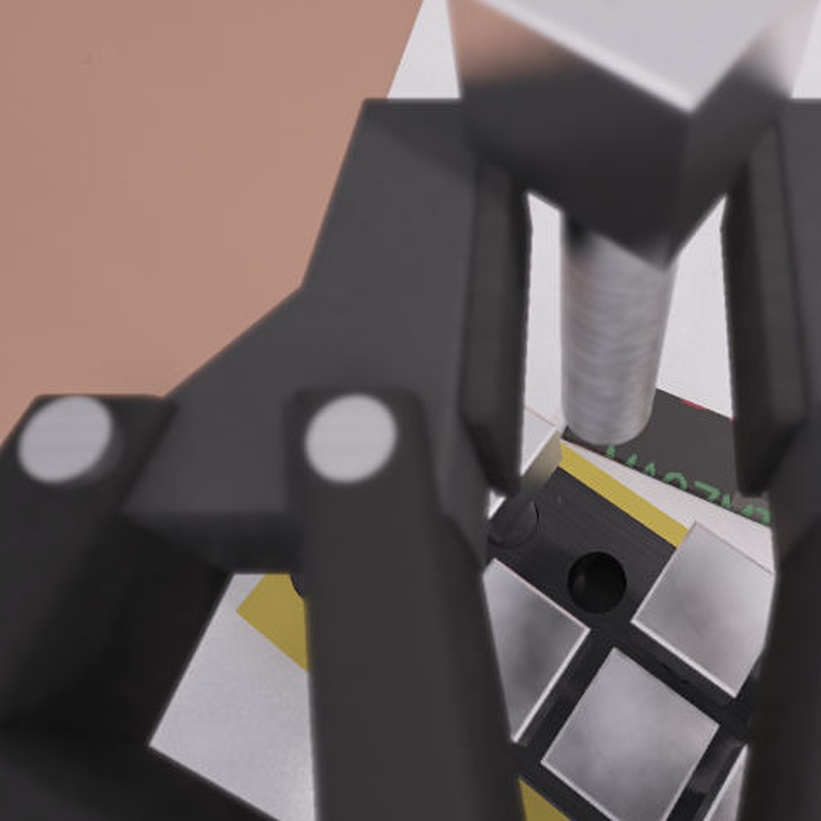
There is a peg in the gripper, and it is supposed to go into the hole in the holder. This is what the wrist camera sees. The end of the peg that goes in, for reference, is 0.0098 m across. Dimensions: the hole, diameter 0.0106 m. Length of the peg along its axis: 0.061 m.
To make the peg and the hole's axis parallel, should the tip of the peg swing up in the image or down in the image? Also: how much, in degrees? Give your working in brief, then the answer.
Tip at x=606, y=406
50 mm back along its center line: x=634, y=87
If it were straight, that would be at x=601, y=126
The difference has a component of 40.5 px up in the image
At about 12.43 px/mm, that's 40.5 / 12.43 = 3.3 mm
Its tail end leans asin(3.3 / 50) = 4° that way, so its tip points down in the image
Answer: up, 4 deg

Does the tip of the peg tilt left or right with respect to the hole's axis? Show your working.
Tip at x=606, y=406
50 mm back along its center line: x=634, y=87
If it were straight, that would be at x=601, y=126
The difference has a component of 32.5 px right
At about 15.67 px/mm, that's 32.5 / 15.67 = 2.1 mm
Its tail end leans asin(2.1 / 50) = 2° that way, so its tip points left
Answer: left

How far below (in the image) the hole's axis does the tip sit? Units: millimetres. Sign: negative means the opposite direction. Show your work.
Tip at x=606, y=406, hole at x=596, y=582
Gap along the axis ≈ 78.2 mm
Pushed straight in, it lands at x=608, y=558
Its miss has a component of 24.0 px up in the image
Scale that way ≈ 5.77 px/mm
Offset = 24.0 / 5.77 = 4.2 mm
Answer: -4.2

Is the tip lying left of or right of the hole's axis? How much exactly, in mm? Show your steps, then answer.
Tip at x=606, y=406, hole at x=596, y=582
Gap along the axis ≈ 78.2 mm
Pushed straight in, it lands at x=608, y=558
Its miss has a component of 11.4 px right
Scale that way ≈ 5.56 px/mm
Offset = 11.4 / 5.56 = 2.1 mm
Answer: right, 2.1 mm
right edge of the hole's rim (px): x=626, y=582
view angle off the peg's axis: 24 deg
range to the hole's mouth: 17.9 cm
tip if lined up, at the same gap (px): x=586, y=443
